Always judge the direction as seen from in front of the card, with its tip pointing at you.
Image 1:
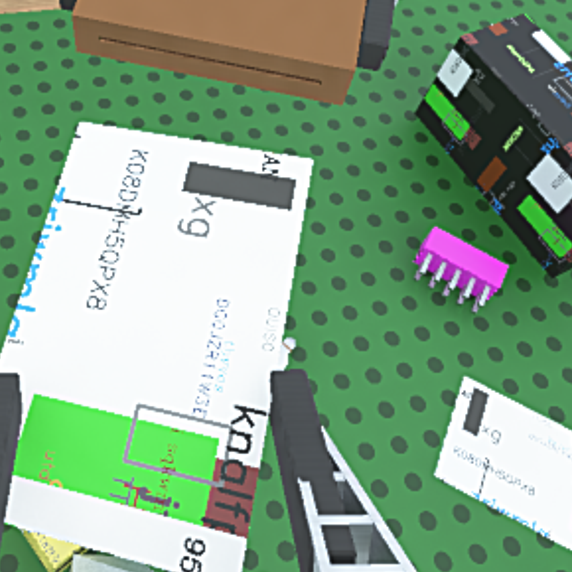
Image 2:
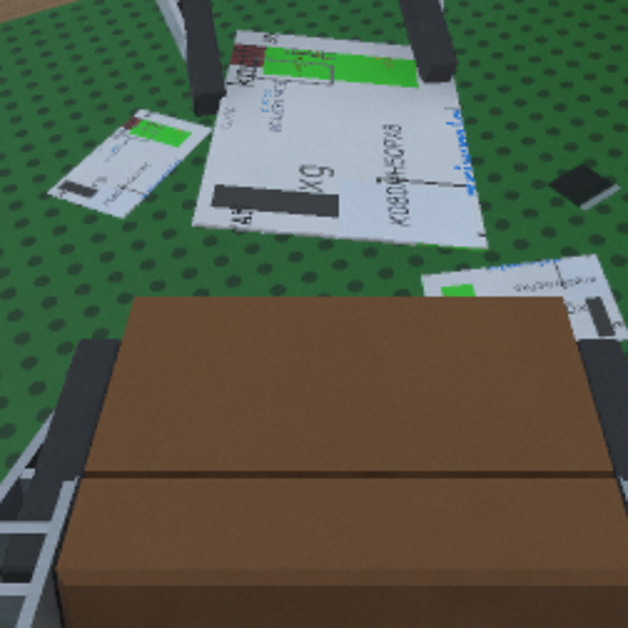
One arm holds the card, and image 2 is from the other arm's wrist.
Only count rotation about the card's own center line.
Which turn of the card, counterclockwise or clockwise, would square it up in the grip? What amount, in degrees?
counterclockwise, 6°
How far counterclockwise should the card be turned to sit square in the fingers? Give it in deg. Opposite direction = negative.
+6
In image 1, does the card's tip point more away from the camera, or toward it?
away
